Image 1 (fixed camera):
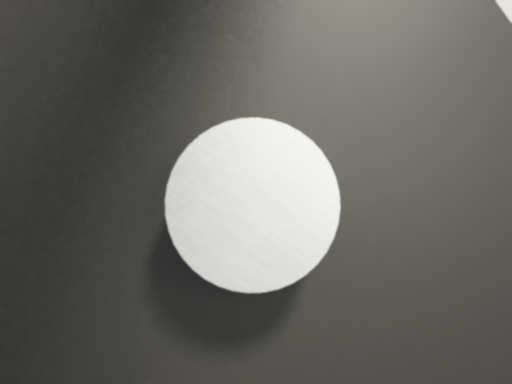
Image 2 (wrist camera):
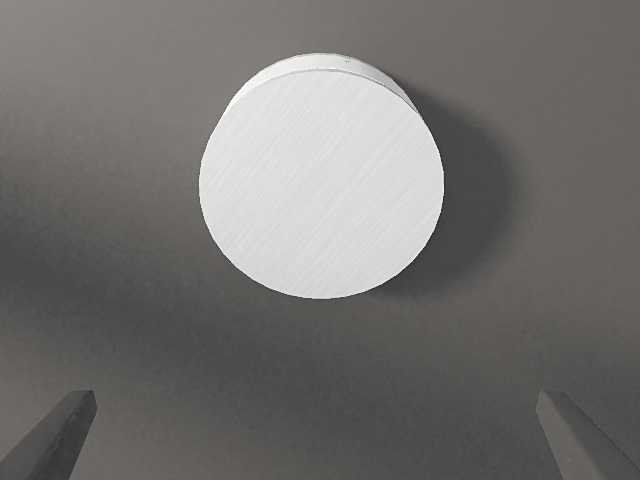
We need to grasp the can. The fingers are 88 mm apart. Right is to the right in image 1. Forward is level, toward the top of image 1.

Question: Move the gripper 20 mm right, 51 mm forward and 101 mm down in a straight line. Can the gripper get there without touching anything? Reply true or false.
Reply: false
